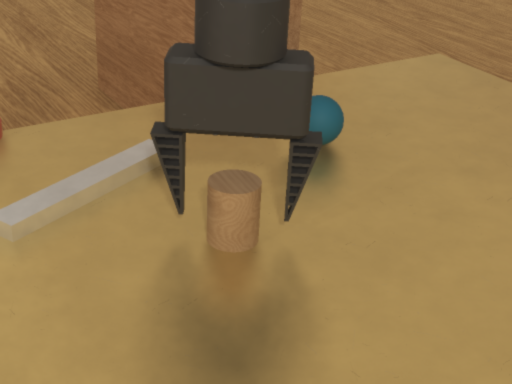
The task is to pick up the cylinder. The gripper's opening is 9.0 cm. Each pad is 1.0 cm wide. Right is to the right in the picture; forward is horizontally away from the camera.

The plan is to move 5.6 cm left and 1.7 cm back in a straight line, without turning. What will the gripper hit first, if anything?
The cylinder
